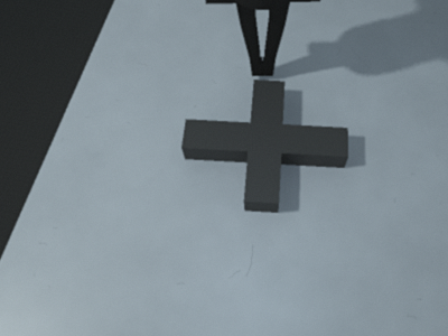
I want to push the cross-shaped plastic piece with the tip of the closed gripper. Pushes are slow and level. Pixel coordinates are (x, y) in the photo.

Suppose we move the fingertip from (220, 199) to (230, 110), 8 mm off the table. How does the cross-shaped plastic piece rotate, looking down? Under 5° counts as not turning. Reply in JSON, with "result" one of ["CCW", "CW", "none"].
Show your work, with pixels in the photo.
In the photo, it goes mostly up.
The center of mass is at (265, 143).
The push's line passes left of the center of mass.
Pushing up, left of the center of mass, turns it clockwise.
Answer: {"result": "CW"}
